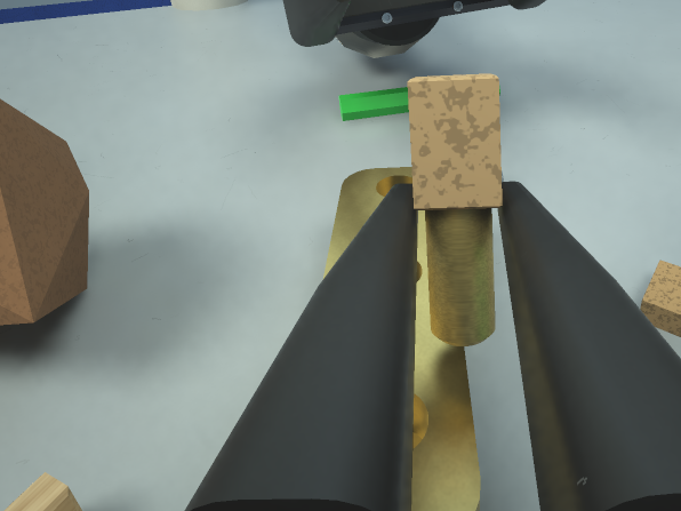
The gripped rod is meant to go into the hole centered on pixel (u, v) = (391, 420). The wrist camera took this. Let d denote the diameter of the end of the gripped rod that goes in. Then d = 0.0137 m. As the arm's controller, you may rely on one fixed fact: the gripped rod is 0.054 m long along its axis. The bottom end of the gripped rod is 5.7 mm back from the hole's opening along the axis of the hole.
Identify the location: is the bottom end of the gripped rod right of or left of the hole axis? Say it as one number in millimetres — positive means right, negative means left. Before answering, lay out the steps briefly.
Tip at (463, 332), hole at (391, 420)
Gap along the axis ≈ 5.7 mm
Pushed straight in, it lands at (463, 351)
Its miss has a component of 73.8 px right
Scale that way ≈ 4.91 px/mm
Offset = 73.8 / 4.91 = 15.0 mm
Final answer: 15.0
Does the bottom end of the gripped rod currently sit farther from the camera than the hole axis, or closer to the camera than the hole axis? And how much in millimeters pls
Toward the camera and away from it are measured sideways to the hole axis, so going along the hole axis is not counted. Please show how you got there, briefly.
Tip at (463, 332), hole at (391, 420)
Gap along the axis ≈ 5.7 mm
Pushed straight in, it lands at (463, 351)
Its miss has a component of 64.7 px farther from the camera
Scale that way ≈ 4.27 px/mm
Offset = 64.7 / 4.27 = 15.2 mm
Final answer: Farther, 15.2 mm
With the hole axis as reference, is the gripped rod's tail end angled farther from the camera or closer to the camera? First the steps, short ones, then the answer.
If it were straight, the gripped rod would be seen about 42° from end-on
It's seen about 61° from end-on
Its tail end leans 61 - 42 = 19° farther from the camera, so its tip points closer to the camera
Final answer: Farther
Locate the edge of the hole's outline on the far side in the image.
(392, 388)
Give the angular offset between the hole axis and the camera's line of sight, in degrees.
35°
